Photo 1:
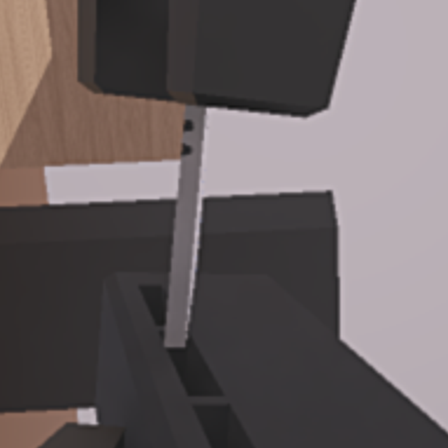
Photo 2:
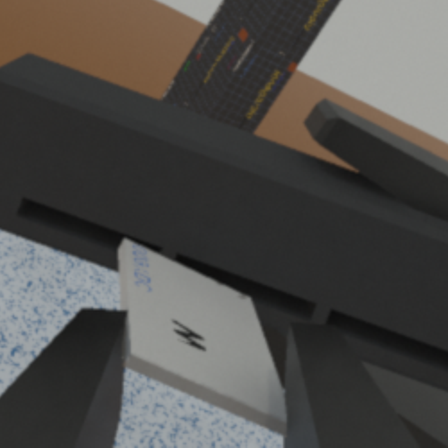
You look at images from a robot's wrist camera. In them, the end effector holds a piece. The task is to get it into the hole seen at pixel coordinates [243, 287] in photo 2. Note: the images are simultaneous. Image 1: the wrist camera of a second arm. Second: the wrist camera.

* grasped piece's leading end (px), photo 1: (181, 303)
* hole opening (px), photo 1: (188, 359)
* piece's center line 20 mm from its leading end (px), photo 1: (196, 131)
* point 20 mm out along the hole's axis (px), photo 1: (200, 166)
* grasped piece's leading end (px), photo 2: (185, 273)
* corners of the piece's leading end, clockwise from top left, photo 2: (124, 238), (250, 297), (243, 308), (118, 249)
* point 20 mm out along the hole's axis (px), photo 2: (242, 348)
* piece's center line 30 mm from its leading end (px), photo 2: (208, 386)
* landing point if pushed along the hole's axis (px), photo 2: (187, 264)
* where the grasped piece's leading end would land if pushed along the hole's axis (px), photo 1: (179, 336)

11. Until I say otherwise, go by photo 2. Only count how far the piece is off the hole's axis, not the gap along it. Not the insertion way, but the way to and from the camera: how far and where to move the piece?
3.0 mm farther from the camera

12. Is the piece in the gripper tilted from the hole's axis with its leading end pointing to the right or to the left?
left

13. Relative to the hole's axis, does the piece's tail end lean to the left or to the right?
right

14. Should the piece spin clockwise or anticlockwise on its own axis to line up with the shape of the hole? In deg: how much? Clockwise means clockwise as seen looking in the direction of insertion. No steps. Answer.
anticlockwise, 10°

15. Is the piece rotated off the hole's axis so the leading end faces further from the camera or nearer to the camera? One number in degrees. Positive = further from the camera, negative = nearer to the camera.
-3

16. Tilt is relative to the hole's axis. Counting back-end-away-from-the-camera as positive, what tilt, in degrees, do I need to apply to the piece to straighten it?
-3 degrees

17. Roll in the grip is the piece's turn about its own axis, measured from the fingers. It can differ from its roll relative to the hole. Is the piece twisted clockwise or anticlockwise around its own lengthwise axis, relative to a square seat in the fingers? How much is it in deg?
clockwise, 26°

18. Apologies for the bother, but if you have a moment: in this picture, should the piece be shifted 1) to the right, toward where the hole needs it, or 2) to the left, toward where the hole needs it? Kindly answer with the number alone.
1

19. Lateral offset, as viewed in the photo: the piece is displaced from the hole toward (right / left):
Left

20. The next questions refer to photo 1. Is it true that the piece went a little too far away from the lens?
Yes

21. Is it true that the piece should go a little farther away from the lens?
No
